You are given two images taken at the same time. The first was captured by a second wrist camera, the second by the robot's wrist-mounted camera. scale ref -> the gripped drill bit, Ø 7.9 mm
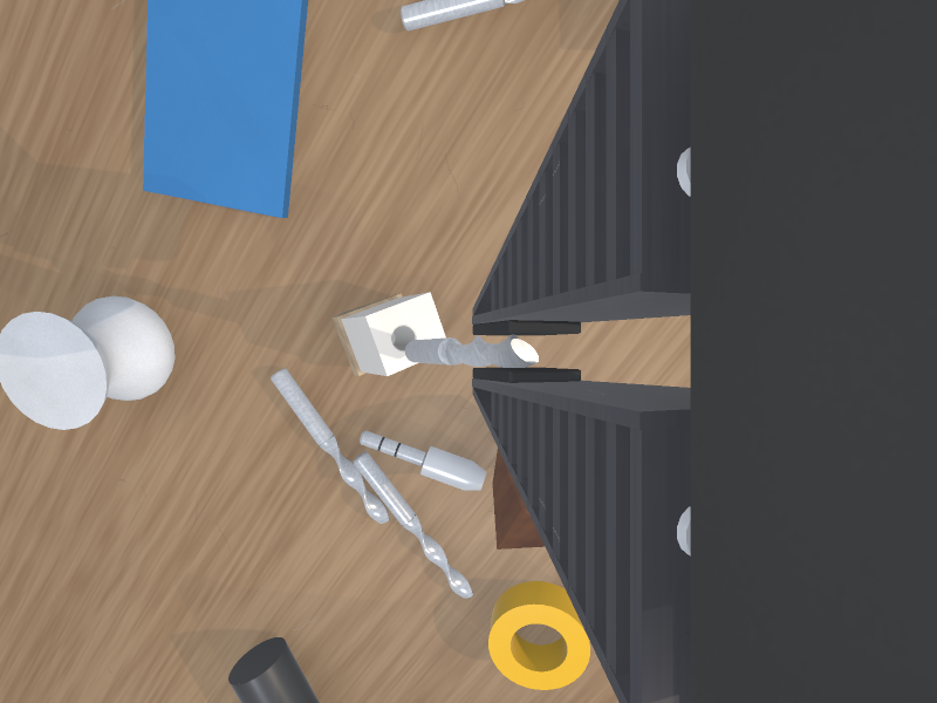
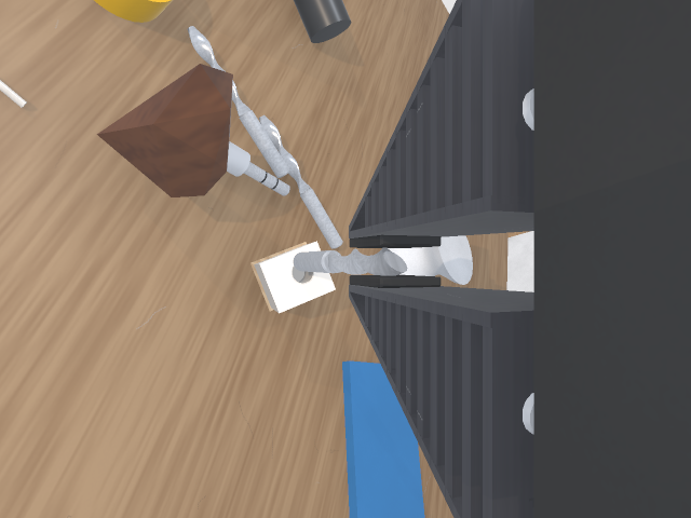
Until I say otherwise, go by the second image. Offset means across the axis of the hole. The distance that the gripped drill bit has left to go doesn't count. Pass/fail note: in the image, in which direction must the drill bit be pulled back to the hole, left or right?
Right
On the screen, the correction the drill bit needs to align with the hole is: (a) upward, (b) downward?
(b) downward
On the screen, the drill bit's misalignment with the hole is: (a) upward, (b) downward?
(a) upward
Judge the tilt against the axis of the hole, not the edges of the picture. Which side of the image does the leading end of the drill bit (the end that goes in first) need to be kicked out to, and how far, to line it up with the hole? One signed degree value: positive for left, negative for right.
-7°
